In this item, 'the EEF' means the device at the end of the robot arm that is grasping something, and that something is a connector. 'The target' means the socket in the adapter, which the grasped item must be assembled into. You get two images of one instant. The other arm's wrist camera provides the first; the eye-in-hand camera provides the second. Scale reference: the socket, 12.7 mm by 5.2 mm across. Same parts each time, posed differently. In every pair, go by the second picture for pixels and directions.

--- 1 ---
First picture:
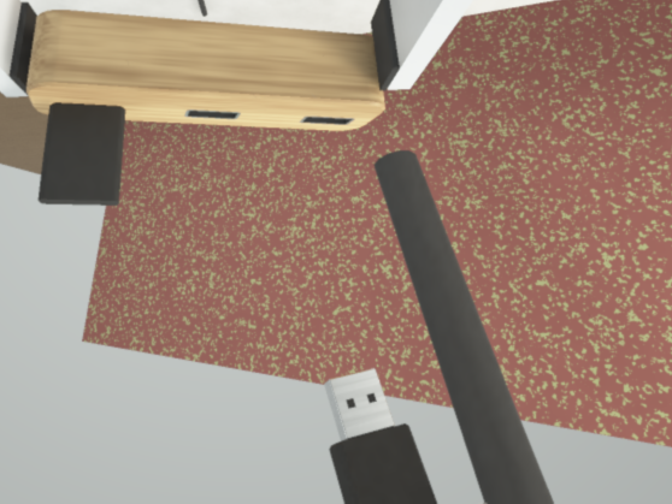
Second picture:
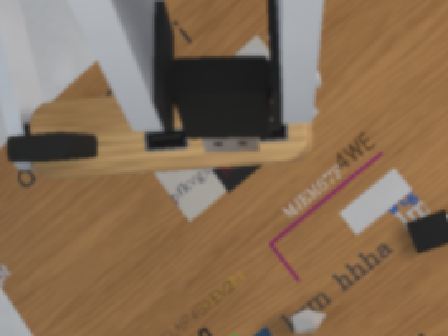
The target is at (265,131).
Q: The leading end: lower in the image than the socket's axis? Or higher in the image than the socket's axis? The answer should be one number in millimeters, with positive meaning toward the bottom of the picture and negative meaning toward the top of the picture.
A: 4.7

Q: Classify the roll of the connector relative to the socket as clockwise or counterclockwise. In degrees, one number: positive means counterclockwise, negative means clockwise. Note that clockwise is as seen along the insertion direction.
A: -1

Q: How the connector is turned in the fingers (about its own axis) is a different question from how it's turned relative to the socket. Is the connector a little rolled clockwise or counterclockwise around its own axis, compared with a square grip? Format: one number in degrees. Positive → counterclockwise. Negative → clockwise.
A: -1

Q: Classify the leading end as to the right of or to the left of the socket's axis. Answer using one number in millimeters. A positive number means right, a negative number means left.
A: 3.2

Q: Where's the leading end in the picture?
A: (232,142)

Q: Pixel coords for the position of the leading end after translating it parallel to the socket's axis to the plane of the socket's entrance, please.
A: (275,147)

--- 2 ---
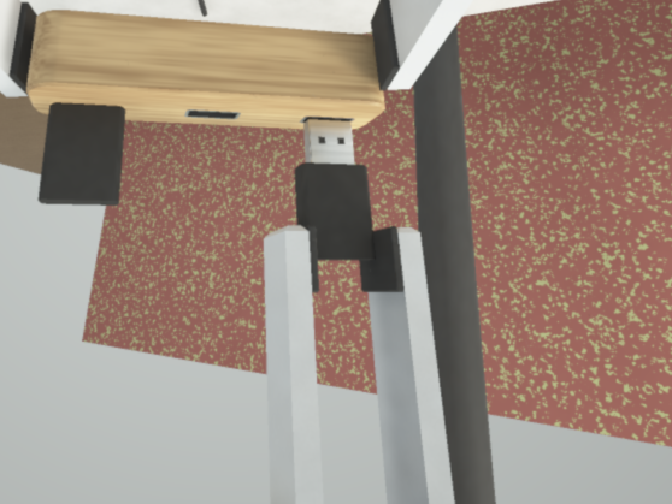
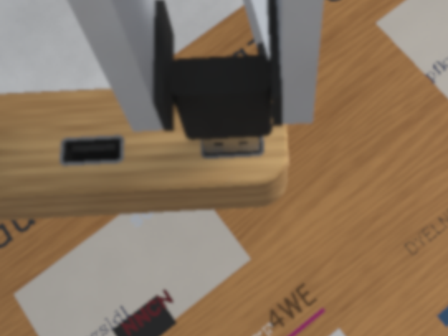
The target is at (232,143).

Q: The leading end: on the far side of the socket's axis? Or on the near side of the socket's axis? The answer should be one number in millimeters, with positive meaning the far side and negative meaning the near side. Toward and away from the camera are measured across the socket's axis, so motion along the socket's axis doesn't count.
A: 0.0

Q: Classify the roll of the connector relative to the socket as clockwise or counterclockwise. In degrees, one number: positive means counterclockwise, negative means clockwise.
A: 0

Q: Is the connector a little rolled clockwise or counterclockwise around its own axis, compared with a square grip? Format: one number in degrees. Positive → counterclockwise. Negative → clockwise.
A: 0

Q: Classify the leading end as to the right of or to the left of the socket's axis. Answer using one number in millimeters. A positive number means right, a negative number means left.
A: 0.0

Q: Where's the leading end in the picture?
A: (232,142)

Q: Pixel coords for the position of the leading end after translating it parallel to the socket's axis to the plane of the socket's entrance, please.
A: (232,143)

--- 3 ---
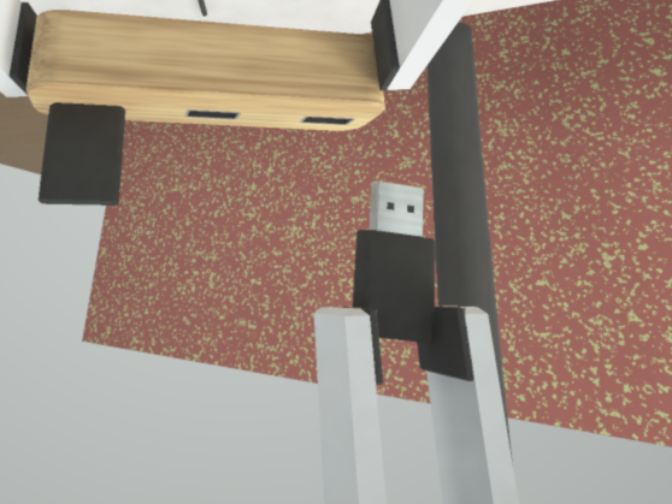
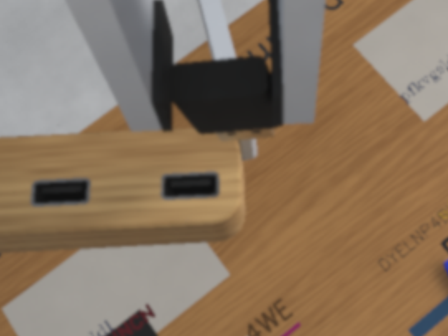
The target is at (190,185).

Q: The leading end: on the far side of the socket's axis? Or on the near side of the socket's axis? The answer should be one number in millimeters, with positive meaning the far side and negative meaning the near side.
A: 3.4

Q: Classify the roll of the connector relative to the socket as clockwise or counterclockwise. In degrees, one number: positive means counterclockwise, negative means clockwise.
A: 0

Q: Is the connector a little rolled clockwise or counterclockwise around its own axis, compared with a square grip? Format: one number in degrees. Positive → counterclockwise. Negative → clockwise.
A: 0

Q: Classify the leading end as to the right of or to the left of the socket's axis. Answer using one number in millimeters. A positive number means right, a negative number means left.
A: 15.9

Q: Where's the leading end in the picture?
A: (247,130)

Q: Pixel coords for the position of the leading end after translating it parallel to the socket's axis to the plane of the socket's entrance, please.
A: (250,156)

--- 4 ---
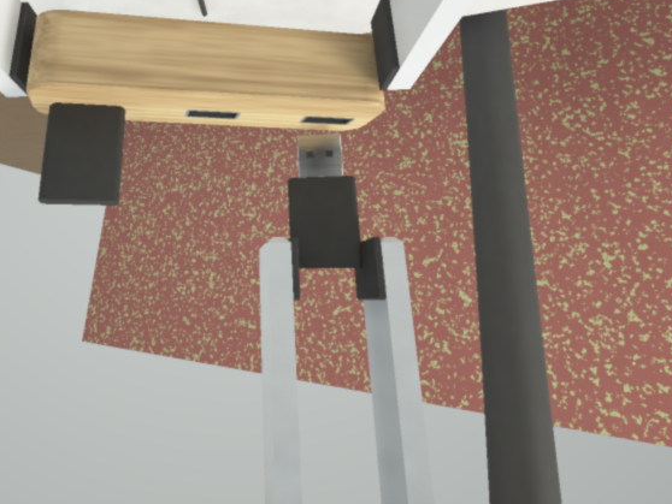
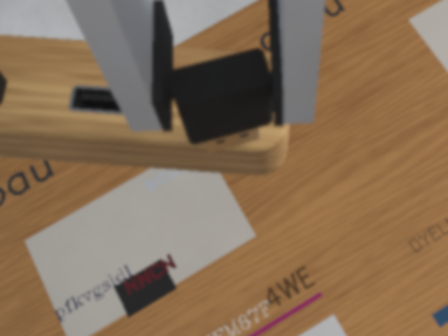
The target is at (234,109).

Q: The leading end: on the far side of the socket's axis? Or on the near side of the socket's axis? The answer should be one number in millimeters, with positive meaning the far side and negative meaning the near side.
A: -7.3

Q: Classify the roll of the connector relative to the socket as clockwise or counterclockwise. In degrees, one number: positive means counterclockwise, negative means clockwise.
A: 20

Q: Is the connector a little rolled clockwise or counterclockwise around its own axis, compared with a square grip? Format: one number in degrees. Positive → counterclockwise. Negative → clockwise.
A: 13

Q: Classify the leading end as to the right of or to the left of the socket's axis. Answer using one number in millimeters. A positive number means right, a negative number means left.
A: -1.8

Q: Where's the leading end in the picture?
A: (231,137)

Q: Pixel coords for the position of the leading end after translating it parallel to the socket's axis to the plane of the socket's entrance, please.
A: (231,140)

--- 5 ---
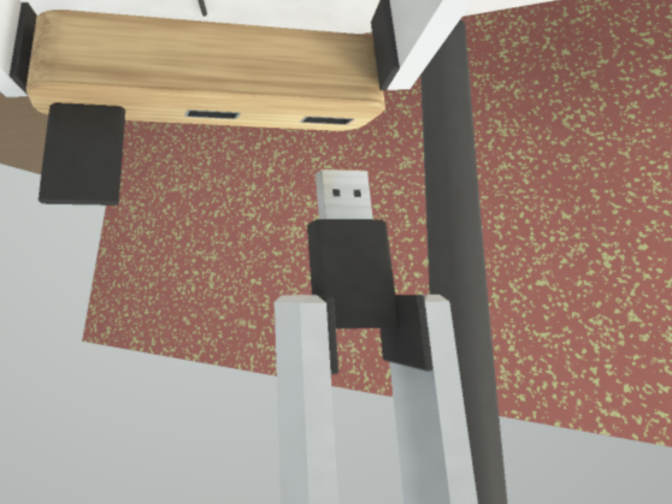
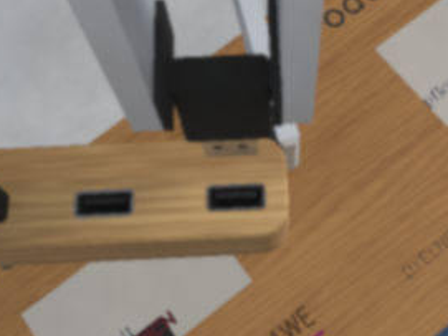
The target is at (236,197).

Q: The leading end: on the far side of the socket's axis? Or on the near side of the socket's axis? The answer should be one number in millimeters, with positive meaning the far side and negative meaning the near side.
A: 6.9

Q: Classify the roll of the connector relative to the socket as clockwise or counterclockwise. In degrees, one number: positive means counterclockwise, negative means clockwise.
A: 0

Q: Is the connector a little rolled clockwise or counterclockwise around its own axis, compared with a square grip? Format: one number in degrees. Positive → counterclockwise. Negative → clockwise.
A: 0

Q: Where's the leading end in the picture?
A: (231,147)

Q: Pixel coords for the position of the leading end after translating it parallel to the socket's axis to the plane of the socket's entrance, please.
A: (235,169)

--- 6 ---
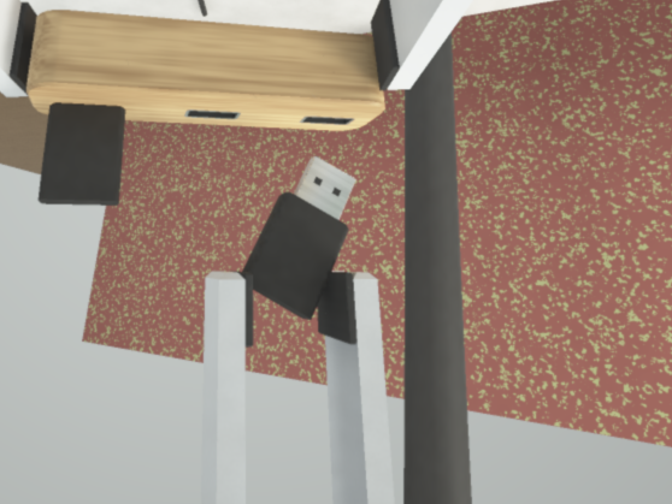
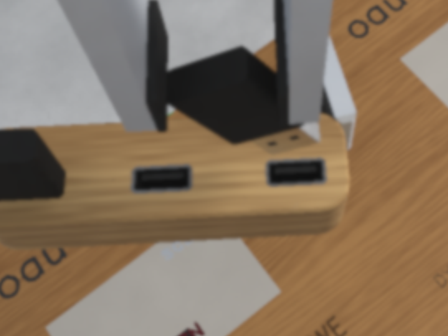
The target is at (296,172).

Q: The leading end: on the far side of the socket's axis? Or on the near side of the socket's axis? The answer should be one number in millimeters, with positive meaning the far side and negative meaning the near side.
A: 2.2

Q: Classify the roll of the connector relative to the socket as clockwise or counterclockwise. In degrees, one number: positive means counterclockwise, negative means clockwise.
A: 0

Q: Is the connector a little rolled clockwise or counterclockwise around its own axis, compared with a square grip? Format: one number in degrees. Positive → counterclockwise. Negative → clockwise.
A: 0

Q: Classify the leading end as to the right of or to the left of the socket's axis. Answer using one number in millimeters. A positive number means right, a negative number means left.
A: -0.4

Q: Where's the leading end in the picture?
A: (295,140)

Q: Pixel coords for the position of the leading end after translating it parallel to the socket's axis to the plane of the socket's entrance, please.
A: (294,163)
